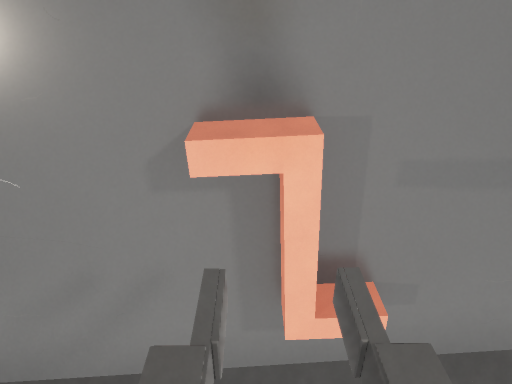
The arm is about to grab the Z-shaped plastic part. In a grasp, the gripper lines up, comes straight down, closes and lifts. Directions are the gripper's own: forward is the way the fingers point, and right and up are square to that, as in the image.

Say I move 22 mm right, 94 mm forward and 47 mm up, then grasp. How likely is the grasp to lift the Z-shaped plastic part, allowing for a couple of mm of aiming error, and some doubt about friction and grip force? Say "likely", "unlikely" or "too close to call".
unlikely

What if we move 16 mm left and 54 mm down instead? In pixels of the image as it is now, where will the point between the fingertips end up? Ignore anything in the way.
[242, 374]

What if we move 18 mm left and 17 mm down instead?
[234, 317]

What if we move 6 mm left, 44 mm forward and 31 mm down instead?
[262, 270]

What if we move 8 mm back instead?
[282, 300]

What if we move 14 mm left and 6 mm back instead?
[242, 297]

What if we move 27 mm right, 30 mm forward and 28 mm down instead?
[328, 284]

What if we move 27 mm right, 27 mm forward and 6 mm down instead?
[334, 252]
